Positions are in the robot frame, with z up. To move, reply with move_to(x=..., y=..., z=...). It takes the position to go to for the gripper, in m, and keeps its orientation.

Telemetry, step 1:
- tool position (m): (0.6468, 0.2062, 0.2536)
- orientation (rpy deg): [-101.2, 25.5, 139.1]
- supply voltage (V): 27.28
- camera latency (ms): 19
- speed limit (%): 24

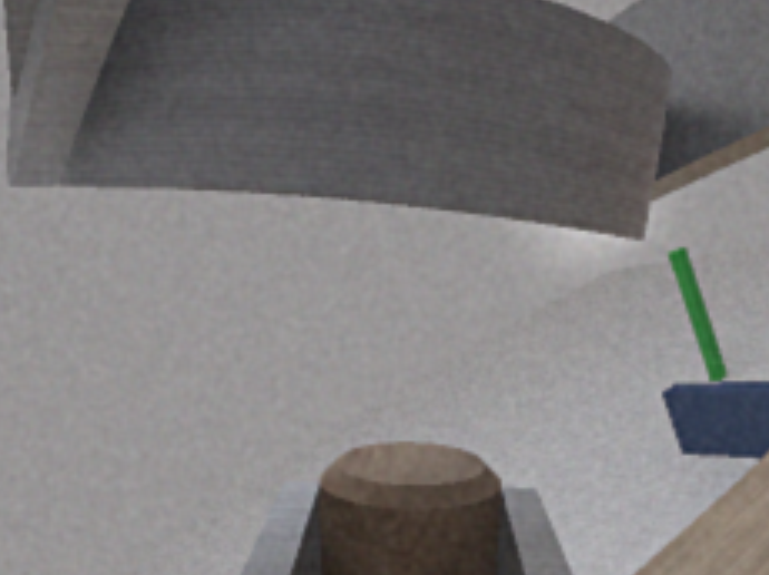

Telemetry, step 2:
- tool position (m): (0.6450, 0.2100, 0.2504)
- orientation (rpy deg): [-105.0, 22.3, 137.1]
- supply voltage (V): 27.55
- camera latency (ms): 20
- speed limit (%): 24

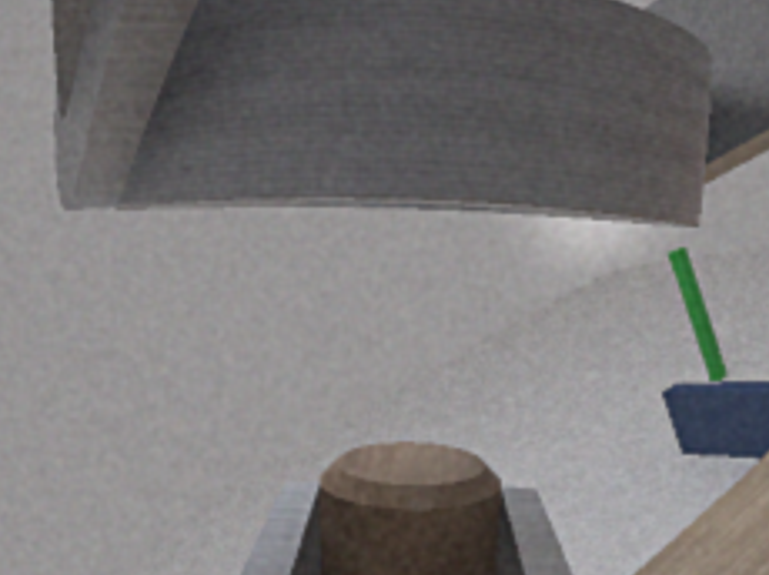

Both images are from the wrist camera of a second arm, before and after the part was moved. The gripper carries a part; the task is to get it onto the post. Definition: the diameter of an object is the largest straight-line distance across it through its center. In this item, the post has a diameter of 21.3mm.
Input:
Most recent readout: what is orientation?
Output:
[-105.0, 22.3, 137.1]

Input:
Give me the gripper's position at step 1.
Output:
(0.6468, 0.2062, 0.2536)

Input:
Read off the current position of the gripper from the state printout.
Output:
(0.6450, 0.2100, 0.2504)
